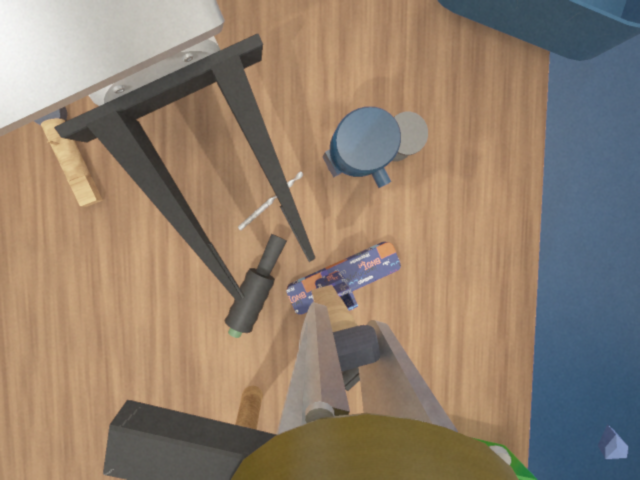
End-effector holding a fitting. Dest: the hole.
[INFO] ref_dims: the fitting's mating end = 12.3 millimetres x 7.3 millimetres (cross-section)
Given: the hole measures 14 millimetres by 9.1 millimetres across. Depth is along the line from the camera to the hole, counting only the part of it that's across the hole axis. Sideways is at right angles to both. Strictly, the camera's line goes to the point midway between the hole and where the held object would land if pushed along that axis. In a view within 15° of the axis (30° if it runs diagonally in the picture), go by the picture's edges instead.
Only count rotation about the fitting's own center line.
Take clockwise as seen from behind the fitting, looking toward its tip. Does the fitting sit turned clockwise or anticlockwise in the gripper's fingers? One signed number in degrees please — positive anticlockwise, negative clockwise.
+30.9
